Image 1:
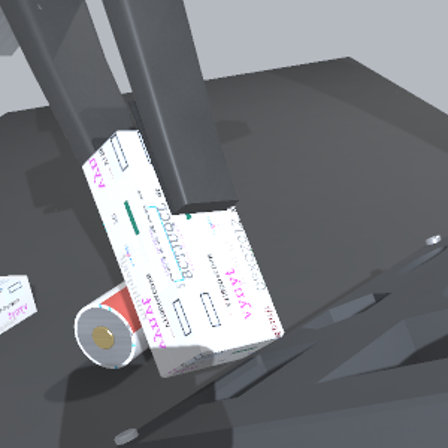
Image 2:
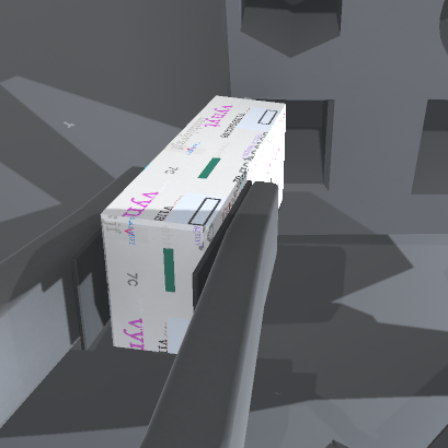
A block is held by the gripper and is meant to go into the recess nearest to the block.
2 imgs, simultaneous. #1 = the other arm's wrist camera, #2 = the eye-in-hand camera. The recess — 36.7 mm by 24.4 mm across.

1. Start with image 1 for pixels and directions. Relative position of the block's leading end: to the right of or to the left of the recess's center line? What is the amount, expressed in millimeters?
5 mm left
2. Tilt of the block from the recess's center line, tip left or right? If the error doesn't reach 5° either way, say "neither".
neither
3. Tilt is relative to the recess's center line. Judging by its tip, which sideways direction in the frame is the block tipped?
Left
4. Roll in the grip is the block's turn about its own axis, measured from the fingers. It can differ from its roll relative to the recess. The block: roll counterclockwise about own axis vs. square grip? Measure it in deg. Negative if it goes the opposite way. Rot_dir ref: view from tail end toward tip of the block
0
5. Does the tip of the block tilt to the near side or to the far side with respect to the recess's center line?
near side
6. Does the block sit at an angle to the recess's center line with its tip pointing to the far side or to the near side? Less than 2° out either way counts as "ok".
near side
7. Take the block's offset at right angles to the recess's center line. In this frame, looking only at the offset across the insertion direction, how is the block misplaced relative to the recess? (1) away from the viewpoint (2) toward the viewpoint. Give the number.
1
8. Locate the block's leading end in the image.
(224, 356)
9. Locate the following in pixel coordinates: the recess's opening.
(249, 374)
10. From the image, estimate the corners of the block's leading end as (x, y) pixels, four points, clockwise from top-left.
(165, 377), (203, 355), (281, 336), (243, 358)
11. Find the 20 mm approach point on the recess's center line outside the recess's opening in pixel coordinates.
(222, 313)
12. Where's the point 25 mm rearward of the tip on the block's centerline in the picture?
(196, 283)
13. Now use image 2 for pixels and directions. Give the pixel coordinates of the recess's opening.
(289, 147)
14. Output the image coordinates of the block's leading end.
(251, 148)
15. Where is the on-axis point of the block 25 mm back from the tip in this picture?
(227, 184)
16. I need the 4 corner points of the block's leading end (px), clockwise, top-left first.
(219, 97), (283, 104), (280, 195), (220, 188)
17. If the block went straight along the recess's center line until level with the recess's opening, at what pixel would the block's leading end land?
(252, 136)
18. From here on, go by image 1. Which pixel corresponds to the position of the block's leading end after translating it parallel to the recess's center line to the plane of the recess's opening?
(232, 373)
